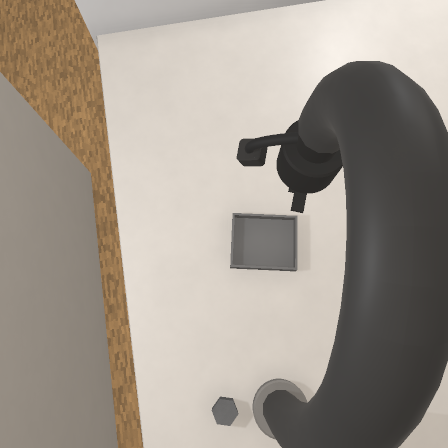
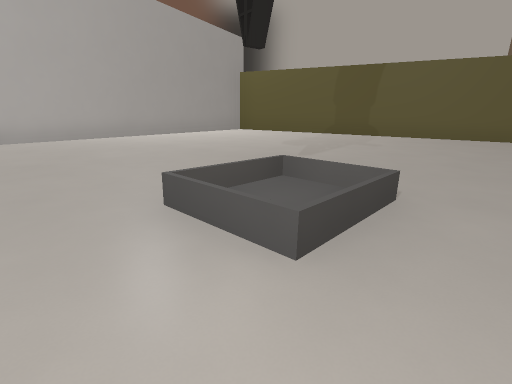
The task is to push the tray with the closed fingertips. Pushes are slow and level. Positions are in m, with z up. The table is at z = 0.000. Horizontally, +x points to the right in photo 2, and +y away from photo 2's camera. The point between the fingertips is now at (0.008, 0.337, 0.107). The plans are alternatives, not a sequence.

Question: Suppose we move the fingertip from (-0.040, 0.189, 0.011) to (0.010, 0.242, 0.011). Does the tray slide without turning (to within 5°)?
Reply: Yes

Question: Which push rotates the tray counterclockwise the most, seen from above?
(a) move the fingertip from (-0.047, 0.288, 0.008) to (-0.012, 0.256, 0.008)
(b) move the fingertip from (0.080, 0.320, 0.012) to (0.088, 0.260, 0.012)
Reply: (a)

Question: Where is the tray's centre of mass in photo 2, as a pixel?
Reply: (286, 193)

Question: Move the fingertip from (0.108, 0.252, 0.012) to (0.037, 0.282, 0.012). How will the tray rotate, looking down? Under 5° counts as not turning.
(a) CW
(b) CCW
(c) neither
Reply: b

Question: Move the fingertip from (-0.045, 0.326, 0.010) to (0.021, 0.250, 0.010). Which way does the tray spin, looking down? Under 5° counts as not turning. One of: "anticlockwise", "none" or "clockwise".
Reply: anticlockwise

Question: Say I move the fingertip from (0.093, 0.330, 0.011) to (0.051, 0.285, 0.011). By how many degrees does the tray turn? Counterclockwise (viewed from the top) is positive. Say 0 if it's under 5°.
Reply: 0

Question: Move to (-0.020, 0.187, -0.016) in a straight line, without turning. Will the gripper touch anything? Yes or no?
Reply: Yes

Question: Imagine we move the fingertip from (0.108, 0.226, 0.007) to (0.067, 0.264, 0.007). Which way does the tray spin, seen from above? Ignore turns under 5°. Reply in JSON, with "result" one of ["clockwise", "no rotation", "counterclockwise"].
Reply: {"result": "counterclockwise"}

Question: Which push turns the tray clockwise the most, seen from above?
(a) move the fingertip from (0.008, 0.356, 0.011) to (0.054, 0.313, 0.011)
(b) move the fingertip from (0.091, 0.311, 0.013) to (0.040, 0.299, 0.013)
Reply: (a)

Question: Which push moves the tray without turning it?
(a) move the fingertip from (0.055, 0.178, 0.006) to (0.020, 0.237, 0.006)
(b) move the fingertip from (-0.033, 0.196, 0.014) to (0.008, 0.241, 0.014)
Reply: (b)
